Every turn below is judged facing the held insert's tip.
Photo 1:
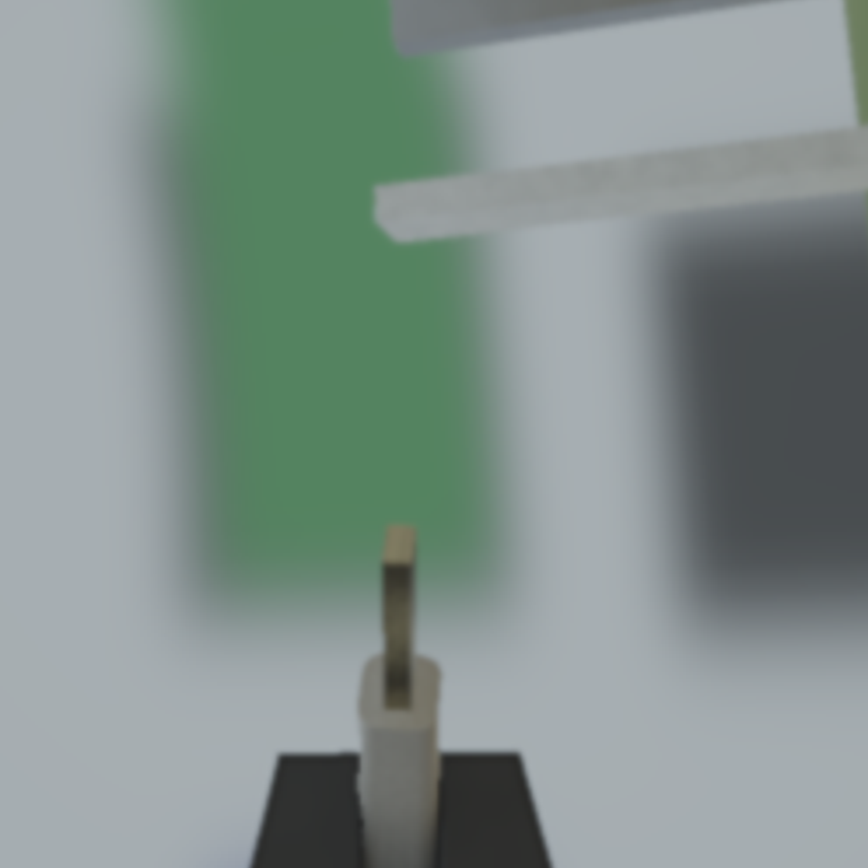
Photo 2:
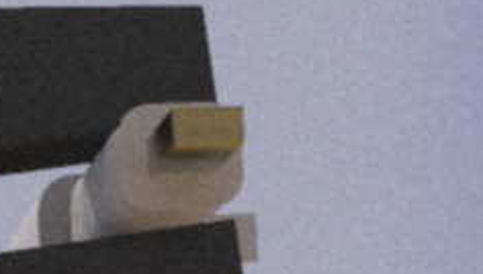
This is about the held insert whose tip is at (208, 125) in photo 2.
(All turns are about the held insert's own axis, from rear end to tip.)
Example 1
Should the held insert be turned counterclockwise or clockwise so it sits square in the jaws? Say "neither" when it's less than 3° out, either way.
Counterclockwise
